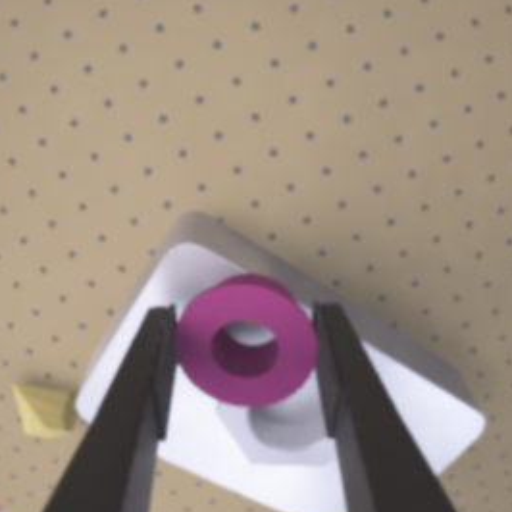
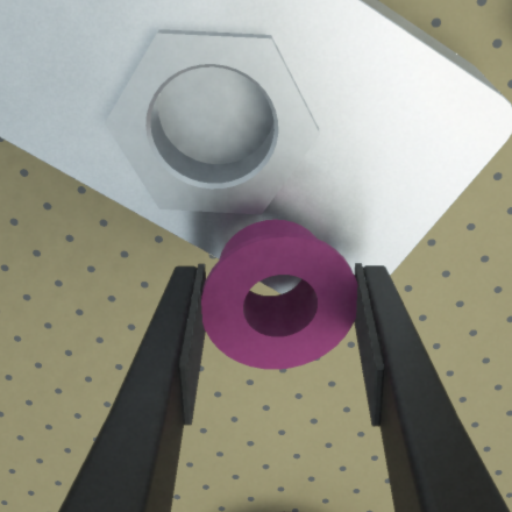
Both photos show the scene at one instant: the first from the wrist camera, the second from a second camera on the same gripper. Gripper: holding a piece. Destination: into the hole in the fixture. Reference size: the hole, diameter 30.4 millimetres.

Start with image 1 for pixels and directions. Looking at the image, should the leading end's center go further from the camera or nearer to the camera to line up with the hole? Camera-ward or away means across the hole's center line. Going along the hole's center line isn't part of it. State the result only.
Further

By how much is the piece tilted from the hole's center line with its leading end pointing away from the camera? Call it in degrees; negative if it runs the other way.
1

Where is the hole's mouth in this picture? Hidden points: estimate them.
(295,415)

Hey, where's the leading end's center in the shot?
(251,317)

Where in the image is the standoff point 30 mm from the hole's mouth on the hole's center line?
(303,480)

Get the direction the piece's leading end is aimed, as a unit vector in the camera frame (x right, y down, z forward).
[0.14, -0.49, 0.86]

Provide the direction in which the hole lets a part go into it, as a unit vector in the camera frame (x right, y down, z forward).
[0.02, -0.50, 0.87]

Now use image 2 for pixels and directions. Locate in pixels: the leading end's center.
(272,267)

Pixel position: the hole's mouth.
(212,128)

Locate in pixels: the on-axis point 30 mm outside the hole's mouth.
(199,181)

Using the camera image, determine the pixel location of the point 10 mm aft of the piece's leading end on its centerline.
(276,288)

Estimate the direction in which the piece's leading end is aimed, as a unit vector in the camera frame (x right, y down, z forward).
[-0.08, -0.42, 0.91]

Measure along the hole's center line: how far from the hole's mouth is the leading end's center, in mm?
1.9 mm

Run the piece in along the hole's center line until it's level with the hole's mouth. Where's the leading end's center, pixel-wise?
(272,263)

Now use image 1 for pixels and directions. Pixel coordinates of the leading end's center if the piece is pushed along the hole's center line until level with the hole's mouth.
(251,314)
